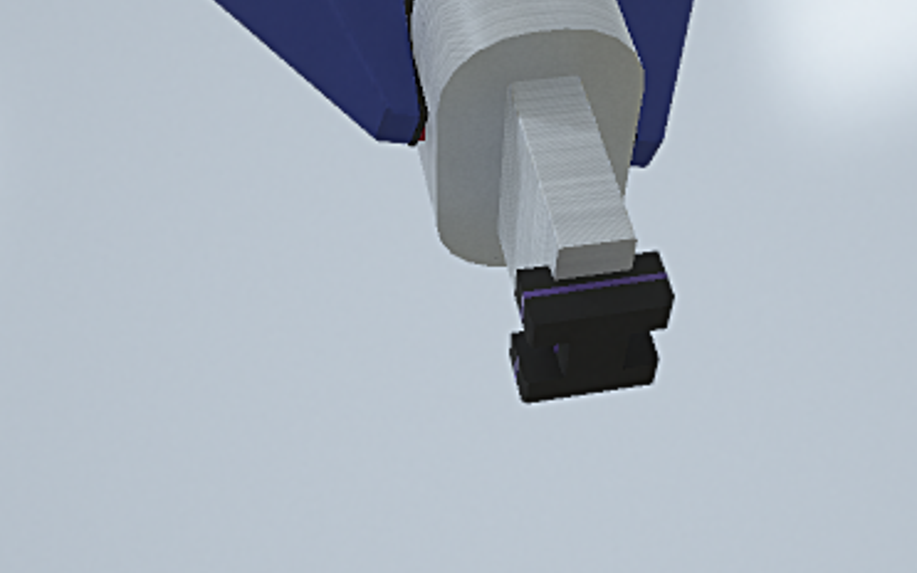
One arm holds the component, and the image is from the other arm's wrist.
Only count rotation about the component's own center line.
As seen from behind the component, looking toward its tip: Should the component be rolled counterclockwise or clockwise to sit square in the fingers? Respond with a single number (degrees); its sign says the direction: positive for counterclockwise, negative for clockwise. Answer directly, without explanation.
17.7

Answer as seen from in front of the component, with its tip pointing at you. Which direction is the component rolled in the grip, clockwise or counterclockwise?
Counterclockwise

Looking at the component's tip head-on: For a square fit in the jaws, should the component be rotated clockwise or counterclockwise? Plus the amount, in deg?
Clockwise, 17.7°
